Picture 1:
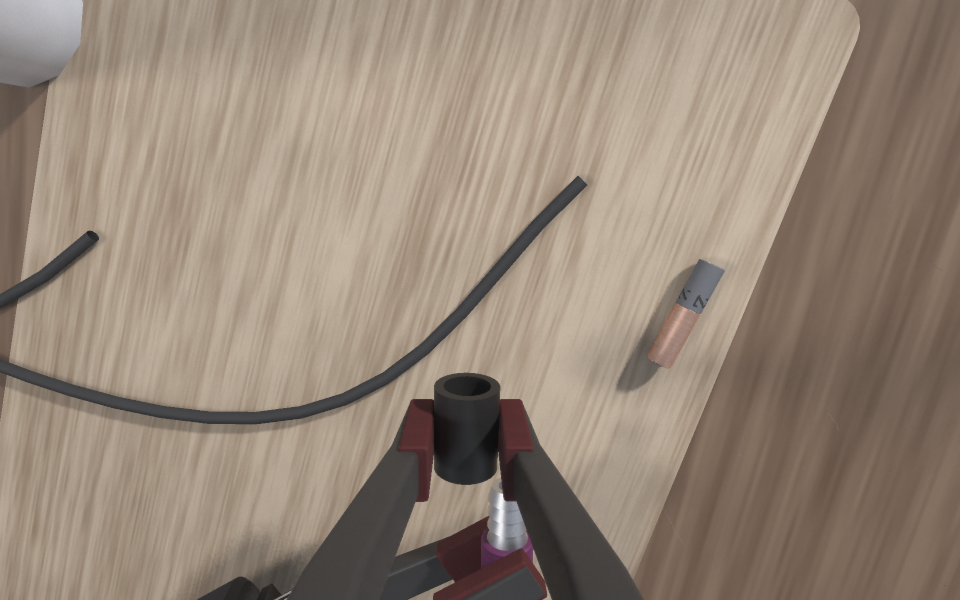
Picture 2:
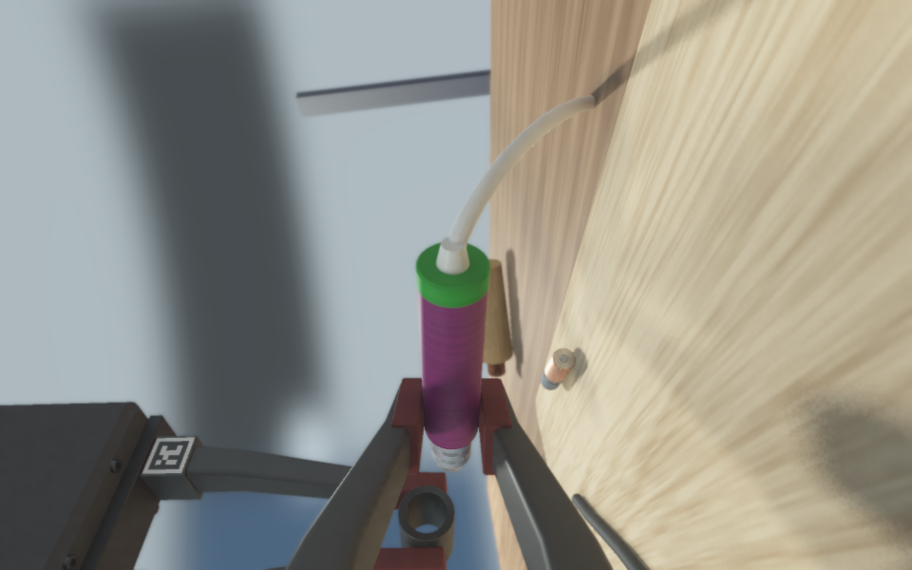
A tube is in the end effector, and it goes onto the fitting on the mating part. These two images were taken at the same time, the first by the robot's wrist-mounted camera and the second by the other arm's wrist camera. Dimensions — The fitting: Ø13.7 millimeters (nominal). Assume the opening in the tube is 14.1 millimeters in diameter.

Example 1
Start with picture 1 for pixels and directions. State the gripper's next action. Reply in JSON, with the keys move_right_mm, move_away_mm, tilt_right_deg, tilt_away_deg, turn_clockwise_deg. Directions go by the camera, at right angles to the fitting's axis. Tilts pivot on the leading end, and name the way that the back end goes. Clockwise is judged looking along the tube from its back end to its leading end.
{"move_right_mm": 13.8, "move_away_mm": 8.9, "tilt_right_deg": -1, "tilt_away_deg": 1, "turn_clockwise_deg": 0}
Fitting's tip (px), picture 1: (508, 485)
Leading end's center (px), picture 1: (465, 467)
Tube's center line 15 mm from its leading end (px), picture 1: (466, 423)
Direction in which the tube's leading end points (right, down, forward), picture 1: [-0.02, 0.96, 0.28]
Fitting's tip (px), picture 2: (451, 457)
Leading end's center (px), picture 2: (426, 512)
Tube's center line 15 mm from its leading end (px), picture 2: (426, 530)
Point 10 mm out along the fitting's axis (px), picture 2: (451, 471)
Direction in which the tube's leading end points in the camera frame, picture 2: [0.02, -0.71, -0.70]
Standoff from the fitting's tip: 11.7 mm
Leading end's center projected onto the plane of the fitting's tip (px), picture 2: (425, 496)
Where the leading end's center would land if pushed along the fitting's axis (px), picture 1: (465, 500)
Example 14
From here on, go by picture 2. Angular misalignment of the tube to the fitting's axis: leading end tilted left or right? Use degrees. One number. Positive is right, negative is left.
0.8
